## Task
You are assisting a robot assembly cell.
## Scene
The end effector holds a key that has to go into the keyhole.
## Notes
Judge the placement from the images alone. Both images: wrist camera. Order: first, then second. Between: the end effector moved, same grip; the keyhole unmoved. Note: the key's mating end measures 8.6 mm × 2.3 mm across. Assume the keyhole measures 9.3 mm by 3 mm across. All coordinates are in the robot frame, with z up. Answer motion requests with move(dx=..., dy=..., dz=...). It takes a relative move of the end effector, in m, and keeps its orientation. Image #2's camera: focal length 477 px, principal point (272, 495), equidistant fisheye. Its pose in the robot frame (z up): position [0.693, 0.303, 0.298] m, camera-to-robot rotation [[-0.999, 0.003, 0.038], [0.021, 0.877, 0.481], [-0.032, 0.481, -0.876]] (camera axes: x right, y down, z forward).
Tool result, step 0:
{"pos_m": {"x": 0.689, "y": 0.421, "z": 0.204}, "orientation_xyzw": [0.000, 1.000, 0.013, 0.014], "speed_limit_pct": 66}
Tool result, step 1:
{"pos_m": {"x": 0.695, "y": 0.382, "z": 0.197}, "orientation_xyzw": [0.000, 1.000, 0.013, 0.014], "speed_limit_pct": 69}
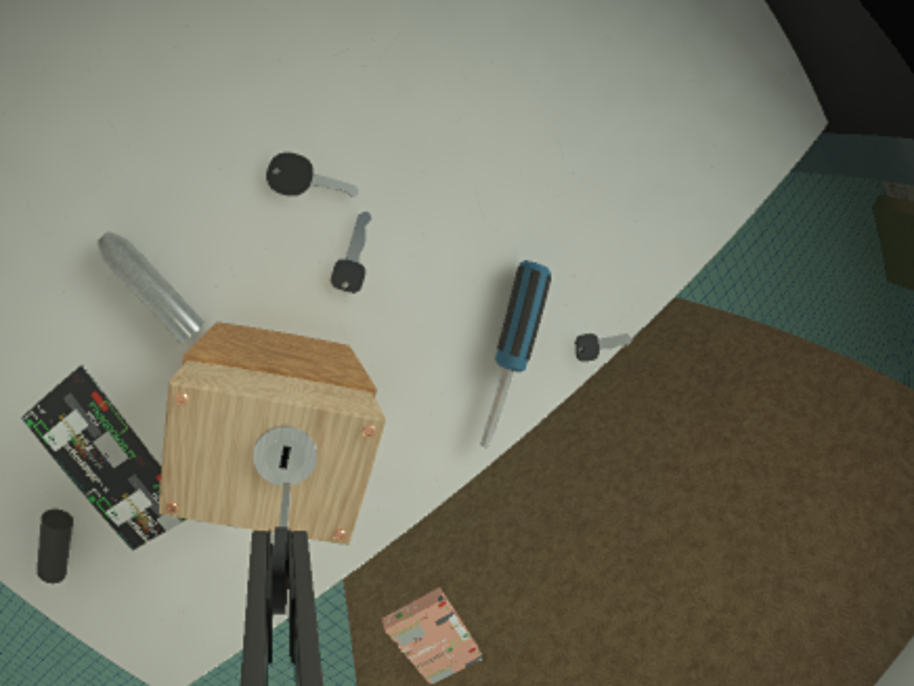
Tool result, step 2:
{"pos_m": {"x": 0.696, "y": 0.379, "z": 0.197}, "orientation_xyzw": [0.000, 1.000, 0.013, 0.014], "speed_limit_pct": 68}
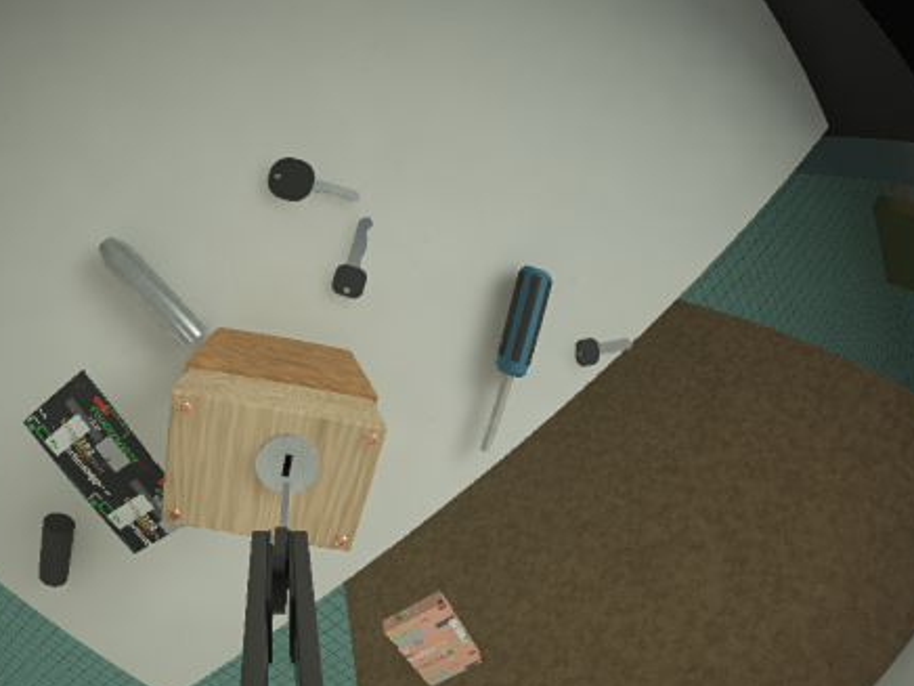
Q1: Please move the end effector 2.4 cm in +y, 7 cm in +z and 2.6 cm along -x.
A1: move(dx=-0.026, dy=0.024, dz=0.070)

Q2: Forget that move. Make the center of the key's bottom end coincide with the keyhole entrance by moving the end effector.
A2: move(dx=0.000, dy=0.001, dz=-0.020)
